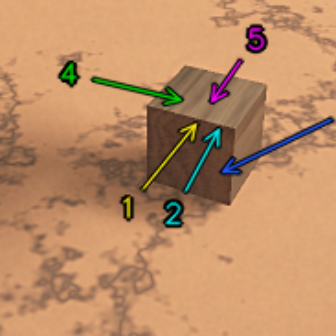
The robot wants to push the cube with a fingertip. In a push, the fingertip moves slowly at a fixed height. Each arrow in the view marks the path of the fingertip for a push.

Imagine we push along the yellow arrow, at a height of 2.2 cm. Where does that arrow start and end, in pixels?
From (143, 189) to (195, 124)

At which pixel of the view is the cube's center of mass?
(206, 132)

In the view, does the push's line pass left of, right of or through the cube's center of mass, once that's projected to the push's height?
Through it

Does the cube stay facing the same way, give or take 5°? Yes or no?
Yes
